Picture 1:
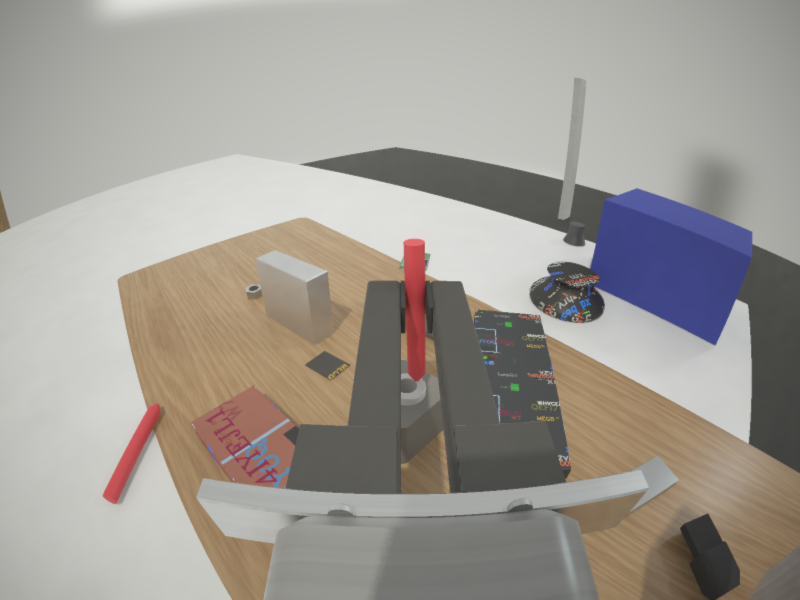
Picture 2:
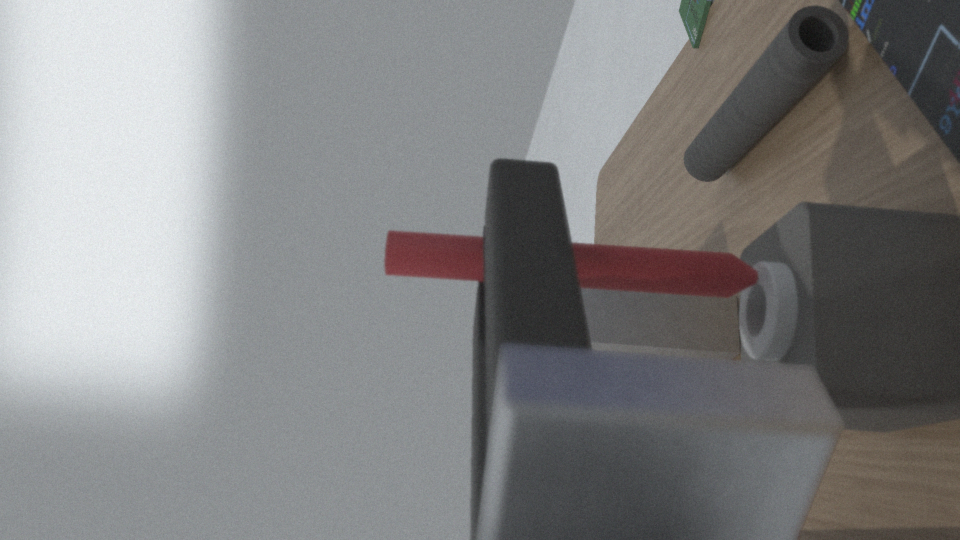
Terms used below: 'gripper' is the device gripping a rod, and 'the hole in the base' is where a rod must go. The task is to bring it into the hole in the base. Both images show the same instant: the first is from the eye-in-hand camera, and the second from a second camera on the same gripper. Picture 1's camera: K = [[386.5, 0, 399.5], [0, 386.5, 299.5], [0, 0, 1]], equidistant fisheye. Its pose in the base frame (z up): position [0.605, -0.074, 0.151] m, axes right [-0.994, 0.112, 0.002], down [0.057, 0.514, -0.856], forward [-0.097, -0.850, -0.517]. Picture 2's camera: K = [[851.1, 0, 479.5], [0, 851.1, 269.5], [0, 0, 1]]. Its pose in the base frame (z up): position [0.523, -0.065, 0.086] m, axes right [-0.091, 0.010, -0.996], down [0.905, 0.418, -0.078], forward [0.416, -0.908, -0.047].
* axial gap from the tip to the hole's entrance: 0.2 mm
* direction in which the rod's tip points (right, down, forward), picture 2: [1.00, 0.07, -0.01]
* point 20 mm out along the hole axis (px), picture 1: (407, 351)
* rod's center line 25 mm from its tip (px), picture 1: (416, 334)
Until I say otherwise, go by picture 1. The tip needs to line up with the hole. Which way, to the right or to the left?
left
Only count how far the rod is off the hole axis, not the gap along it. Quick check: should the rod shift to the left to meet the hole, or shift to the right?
It should shift to the left.
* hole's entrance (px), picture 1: (406, 385)
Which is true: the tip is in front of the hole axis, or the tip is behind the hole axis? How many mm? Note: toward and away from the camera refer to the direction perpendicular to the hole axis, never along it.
3.7 mm behind
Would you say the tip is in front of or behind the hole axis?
behind
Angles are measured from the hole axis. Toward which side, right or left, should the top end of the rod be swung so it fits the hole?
right
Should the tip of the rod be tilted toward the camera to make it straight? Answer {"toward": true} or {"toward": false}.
{"toward": false}
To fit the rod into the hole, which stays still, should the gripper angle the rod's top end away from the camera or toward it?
Angle the top end 2 degrees toward the camera.
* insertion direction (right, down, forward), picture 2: [1.00, 0.08, 0.05]
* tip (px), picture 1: (416, 380)
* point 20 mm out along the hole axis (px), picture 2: (644, 301)
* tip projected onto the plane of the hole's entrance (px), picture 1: (416, 380)
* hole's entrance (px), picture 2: (755, 310)
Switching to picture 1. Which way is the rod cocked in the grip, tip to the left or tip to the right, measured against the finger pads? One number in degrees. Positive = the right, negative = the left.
2
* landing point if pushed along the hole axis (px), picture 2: (757, 277)
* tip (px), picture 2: (756, 277)
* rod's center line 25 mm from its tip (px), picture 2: (615, 267)
